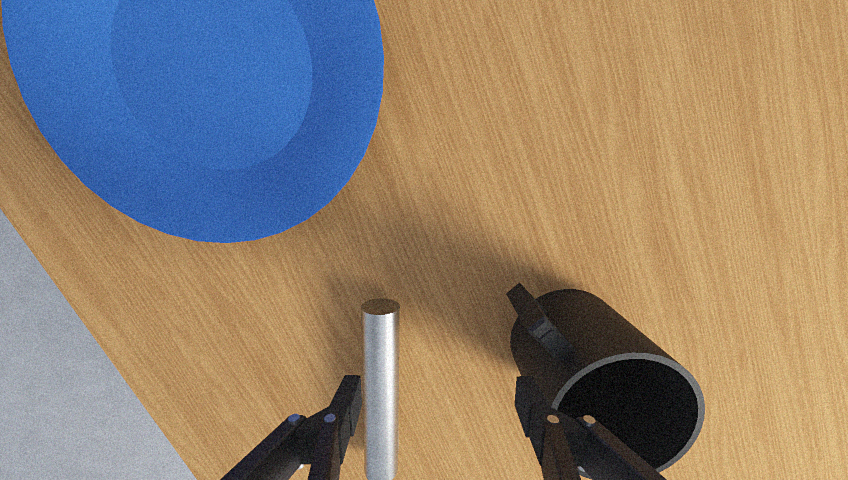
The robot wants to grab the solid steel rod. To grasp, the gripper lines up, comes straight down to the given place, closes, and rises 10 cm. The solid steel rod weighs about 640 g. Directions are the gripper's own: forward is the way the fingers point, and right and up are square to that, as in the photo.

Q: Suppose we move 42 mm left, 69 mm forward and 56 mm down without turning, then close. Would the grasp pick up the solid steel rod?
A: Yes

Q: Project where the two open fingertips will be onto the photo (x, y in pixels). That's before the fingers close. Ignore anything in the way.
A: (326, 391) and (431, 392)
